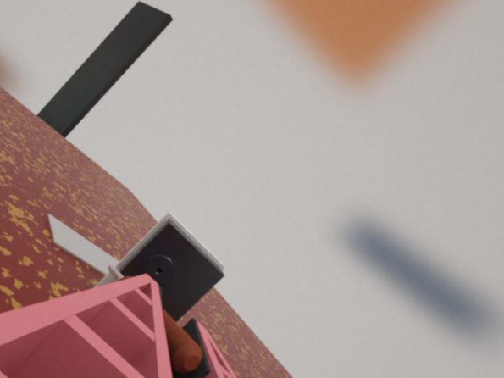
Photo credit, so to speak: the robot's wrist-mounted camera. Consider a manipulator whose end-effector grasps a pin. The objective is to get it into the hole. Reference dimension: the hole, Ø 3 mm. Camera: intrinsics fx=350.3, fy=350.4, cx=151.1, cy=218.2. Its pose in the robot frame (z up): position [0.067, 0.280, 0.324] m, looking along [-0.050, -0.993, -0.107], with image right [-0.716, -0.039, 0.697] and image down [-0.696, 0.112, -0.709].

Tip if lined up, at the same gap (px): (156, 311)
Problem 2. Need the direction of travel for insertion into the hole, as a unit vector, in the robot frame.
[0.00, -1.00, 0.00]
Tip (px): (108, 265)
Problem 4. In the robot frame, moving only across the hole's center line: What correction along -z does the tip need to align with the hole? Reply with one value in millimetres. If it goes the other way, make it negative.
0.1
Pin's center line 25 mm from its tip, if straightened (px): (95, 285)
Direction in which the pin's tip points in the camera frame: [-0.36, -0.17, 0.92]
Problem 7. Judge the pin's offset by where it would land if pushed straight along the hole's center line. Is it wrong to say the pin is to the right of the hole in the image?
Yes
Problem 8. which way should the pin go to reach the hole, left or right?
right
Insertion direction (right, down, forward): [0.04, -0.11, 0.99]
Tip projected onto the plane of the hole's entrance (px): (126, 238)
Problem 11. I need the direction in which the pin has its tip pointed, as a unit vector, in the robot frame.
[0.33, -0.92, -0.23]
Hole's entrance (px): (159, 270)
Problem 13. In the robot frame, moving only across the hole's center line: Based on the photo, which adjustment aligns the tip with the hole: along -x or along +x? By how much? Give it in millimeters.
-x, 24.8 mm
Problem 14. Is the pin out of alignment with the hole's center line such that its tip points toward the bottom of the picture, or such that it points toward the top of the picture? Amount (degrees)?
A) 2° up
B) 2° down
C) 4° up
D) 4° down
C
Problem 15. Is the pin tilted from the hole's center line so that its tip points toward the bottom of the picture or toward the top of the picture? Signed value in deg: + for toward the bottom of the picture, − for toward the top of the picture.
-4
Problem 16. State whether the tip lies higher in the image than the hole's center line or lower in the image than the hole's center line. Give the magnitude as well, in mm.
Higher, 17.4 mm
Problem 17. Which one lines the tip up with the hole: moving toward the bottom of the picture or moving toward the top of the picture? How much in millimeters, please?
Down, 17.4 mm
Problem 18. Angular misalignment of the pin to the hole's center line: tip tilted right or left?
Left
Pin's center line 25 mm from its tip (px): (129, 289)
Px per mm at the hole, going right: 1.8
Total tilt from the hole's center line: 24°
